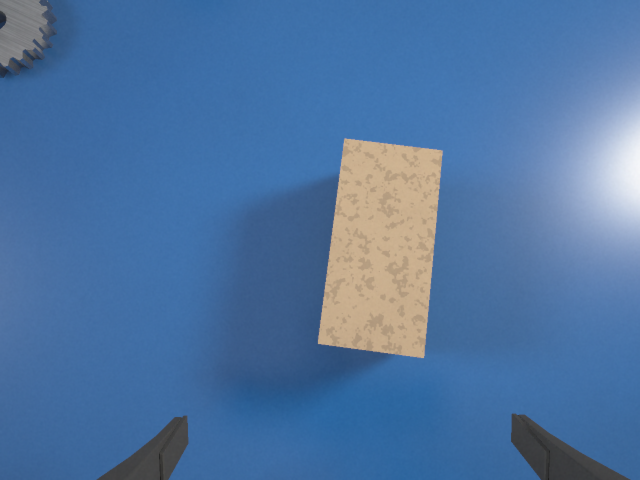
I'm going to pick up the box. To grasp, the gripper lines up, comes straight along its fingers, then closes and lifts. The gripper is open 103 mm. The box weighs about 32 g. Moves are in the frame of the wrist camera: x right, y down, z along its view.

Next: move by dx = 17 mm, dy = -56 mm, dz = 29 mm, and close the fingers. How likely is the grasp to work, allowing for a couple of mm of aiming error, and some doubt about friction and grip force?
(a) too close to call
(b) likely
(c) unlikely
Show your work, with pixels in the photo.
Open fingertips: (253, 251) and (522, 248)
Their height above the table: 37 mm
Way in: clear.
The fingers overlap it by 6 mm from their tips.
Width at the pads: 39 mm
Once gripped, the pads press on it about 5° from head-on.
Weight: about 32 g
Center of mass: (376, 251)
The pads can hold that.
Answer: b
